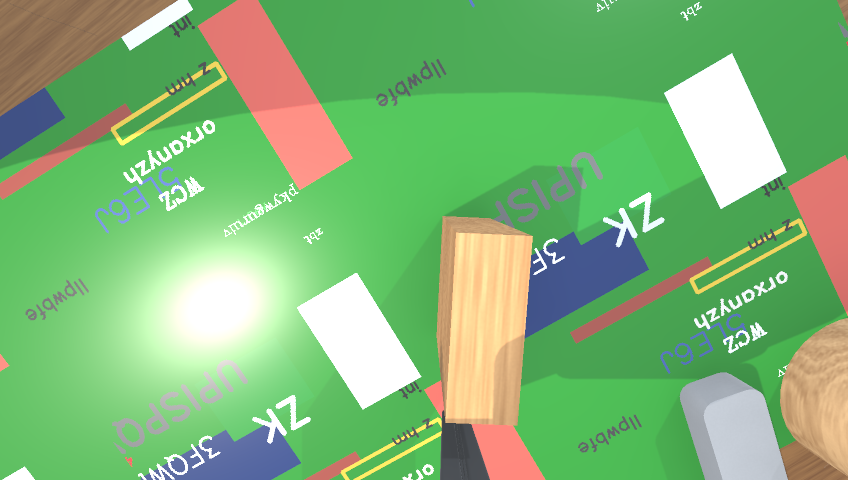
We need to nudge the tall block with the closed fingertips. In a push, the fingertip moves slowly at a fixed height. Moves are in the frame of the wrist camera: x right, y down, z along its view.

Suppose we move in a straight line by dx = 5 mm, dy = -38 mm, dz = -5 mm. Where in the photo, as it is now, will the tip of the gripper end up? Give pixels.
(468, 328)

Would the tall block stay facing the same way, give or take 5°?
Yes.
